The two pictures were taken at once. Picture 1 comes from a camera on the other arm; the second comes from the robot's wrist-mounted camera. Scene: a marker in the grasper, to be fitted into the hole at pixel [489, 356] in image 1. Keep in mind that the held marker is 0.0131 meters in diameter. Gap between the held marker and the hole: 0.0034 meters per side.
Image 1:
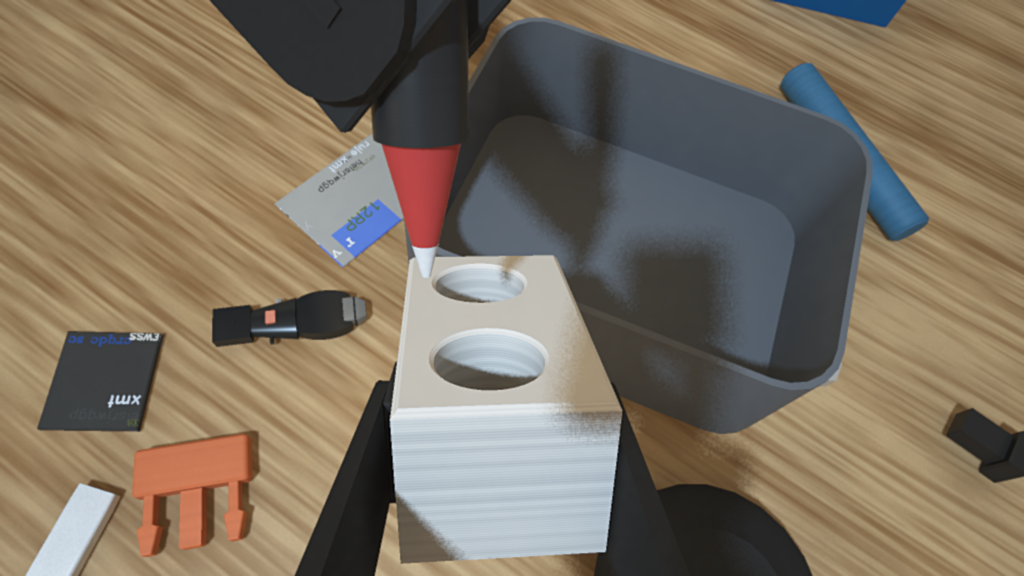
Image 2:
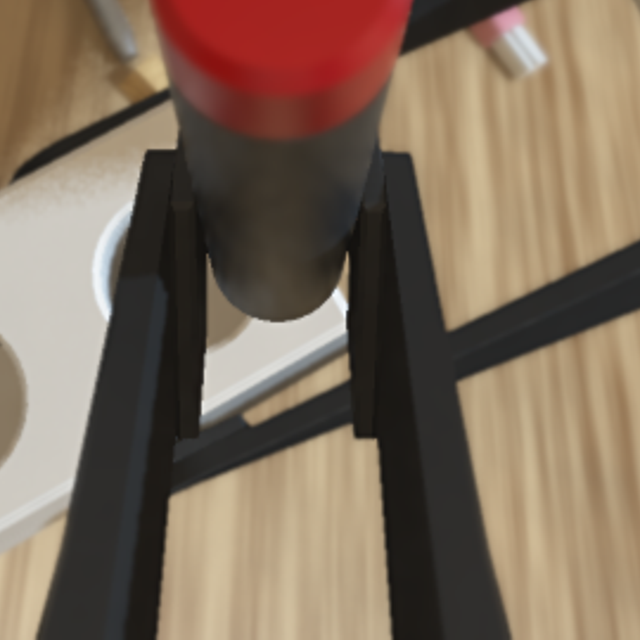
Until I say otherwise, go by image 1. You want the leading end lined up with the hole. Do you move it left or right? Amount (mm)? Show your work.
Leading end at (426, 275), hole at (489, 356)
Gap along the axis ≈ 19.3 mm
Pushed straight in, it lands at (430, 383)
Its miss has a component of 59.3 px left
Scale that way ≈ 5.86 px/mm
Offset = 59.3 / 5.86 = 10.1 mm
Final answer: 10.1 mm right
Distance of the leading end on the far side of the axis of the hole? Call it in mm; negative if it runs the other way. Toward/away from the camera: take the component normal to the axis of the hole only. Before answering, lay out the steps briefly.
Leading end at (426, 275), hole at (489, 356)
Gap along the axis ≈ 19.3 mm
Pushed straight in, it lands at (430, 383)
Its miss has a component of 25.1 px toward the camera
Scale that way ≈ 3.1 px/mm
Offset = 25.1 / 3.1 = 8.1 mm
Final answer: -8.1
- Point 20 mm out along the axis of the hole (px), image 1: (490, 251)
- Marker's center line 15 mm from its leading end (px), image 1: (422, 178)
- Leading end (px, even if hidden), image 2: (277, 287)
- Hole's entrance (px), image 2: (180, 270)
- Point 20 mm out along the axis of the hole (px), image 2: (169, 239)
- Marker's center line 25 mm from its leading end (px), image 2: (277, 245)
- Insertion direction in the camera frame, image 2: [0.00, 0.35, 0.94]
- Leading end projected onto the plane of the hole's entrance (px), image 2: (277, 312)
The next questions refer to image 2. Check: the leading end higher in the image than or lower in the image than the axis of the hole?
Lower
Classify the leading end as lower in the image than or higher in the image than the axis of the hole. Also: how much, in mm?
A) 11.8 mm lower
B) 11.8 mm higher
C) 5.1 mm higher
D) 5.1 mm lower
D
